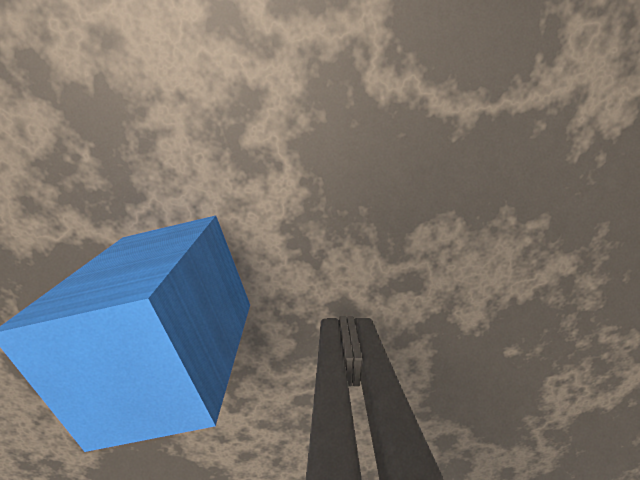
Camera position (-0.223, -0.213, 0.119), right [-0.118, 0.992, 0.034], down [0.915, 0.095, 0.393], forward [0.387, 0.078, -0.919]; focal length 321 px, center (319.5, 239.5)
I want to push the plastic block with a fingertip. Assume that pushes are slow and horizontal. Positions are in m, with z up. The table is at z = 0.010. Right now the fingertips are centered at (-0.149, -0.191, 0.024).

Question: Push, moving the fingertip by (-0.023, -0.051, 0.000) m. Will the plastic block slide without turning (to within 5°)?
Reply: No
